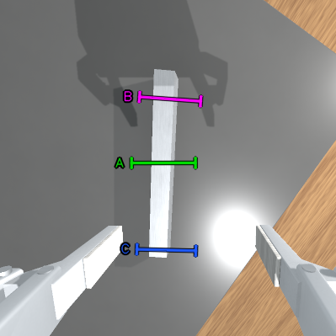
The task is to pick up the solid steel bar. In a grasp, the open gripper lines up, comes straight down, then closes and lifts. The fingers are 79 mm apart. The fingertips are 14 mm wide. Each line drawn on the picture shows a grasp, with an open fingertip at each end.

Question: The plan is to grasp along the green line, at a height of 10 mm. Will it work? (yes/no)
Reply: yes
